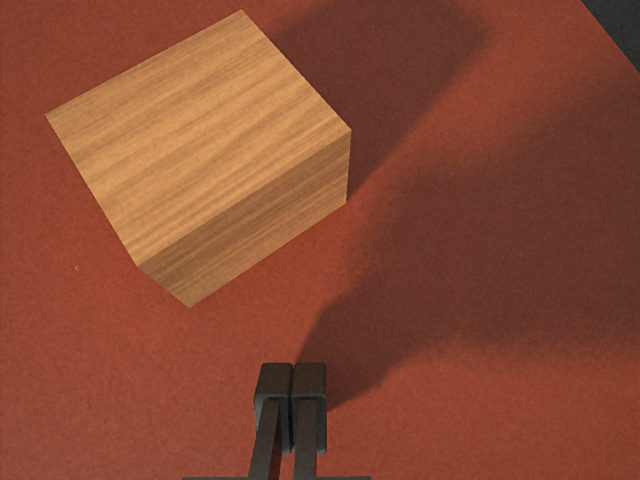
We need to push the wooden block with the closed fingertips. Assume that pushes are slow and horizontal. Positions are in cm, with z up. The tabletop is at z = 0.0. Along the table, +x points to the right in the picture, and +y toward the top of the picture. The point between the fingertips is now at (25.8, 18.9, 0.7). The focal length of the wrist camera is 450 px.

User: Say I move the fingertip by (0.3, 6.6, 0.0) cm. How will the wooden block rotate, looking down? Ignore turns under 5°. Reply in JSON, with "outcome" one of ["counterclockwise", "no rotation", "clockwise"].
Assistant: {"outcome": "counterclockwise"}

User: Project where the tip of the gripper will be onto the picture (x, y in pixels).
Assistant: (308, 190)

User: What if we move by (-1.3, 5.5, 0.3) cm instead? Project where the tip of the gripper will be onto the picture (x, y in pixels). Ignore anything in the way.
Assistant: (259, 216)

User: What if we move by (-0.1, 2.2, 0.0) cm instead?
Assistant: (292, 317)

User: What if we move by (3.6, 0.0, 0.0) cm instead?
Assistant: (416, 390)
